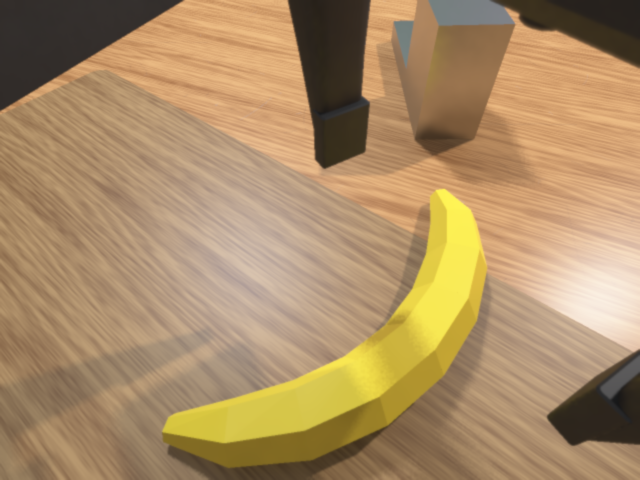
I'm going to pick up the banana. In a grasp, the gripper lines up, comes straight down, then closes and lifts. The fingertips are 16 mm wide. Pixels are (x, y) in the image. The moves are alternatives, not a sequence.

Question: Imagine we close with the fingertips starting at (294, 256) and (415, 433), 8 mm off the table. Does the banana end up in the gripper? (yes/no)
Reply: yes

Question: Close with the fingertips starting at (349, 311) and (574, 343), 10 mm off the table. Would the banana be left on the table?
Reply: No

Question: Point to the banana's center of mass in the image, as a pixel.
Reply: (390, 331)

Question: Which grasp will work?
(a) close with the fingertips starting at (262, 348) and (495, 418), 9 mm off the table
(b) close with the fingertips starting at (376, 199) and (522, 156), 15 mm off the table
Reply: (a)

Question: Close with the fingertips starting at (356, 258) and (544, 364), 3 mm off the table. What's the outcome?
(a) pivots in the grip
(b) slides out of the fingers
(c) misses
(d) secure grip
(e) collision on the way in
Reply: d

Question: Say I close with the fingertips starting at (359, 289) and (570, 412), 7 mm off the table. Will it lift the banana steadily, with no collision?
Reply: Yes.
